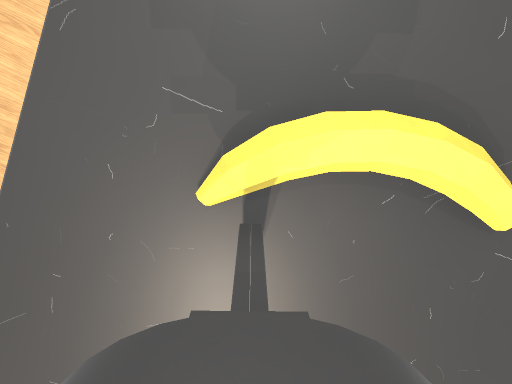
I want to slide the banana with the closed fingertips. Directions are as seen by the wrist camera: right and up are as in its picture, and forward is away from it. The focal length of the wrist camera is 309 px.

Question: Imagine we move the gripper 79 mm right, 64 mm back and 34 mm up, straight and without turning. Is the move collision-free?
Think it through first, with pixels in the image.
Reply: Path of the gripper's tip: (250, 241) to (485, 168)
Height above the table: 12 mm to 63 mm
Nothing is in the way.
Answer: Yes.
